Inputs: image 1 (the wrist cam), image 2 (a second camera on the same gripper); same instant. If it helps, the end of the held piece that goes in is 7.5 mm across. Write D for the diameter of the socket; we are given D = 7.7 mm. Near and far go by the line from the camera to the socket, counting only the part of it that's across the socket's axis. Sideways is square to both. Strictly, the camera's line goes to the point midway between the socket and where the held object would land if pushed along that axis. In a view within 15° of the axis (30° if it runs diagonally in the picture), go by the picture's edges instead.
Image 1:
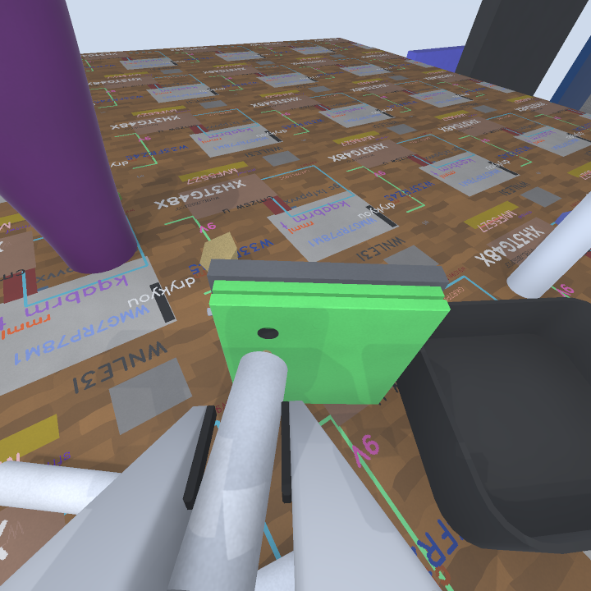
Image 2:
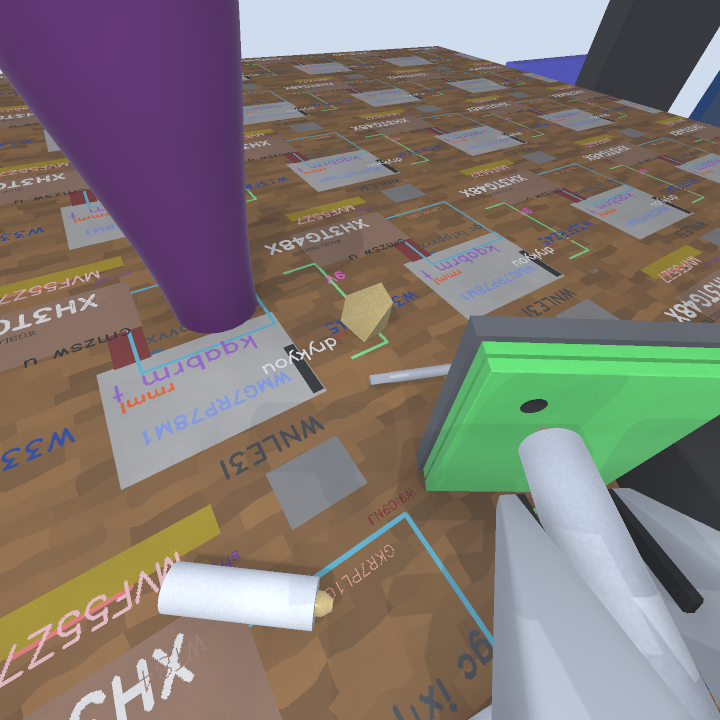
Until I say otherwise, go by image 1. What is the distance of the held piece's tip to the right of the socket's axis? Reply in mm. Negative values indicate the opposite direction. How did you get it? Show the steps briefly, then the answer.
Tip at (266, 353), socket at (268, 333)
Gap along the axis ≈ 7.9 mm
Pushed straight in, it lands at (268, 333)
Its miss has a component of 0.1 px right
Scale that way ≈ 2.82 px/mm
Offset = 0.1 / 2.82 = 0.0 mm
Answer: 0.0
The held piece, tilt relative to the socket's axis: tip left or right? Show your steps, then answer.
Tip at (266, 353)
50 mm back along its center line: (222, 546)
If it were straight, that would be at (253, 552)
The difference has a component of 30.5 px left
At about 4.75 px/mm, that's 30.5 / 4.75 = 6.4 mm
Its tail end leans asin(6.4 / 50) = 7° that way, so its tip points right
Answer: right
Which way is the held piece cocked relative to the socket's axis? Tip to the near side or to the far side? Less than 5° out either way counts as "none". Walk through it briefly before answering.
If it were straight, the held piece would be seen about 62° from end-on
It's seen about 51° from end-on
Its tail end leans 62 - 51 = 11° to the near side, so its tip points to the far side
Answer: far side
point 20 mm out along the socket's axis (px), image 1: (264, 388)
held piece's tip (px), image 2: (543, 430)
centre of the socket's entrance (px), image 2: (533, 406)
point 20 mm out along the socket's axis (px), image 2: (559, 473)
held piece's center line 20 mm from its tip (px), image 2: (569, 497)
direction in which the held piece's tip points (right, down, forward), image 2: [0.10, -0.61, 0.78]
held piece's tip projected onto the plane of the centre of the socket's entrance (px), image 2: (533, 406)
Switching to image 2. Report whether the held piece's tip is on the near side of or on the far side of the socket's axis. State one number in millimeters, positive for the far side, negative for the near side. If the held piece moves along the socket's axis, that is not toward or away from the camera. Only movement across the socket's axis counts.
+0.1
